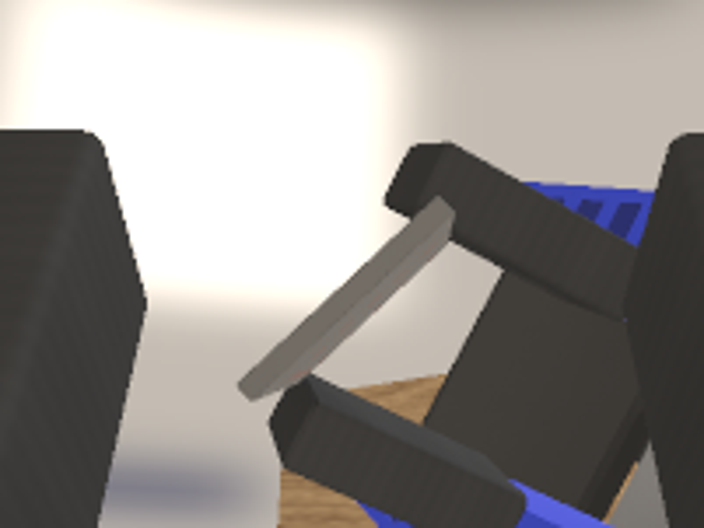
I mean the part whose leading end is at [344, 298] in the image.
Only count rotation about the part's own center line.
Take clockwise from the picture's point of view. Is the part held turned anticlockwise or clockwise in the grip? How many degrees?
19.5 deg clockwise
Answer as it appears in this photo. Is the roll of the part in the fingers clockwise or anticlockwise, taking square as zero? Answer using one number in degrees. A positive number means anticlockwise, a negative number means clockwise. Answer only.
-19.5
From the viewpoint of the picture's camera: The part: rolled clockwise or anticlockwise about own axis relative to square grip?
clockwise
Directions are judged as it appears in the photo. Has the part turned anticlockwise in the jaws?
no
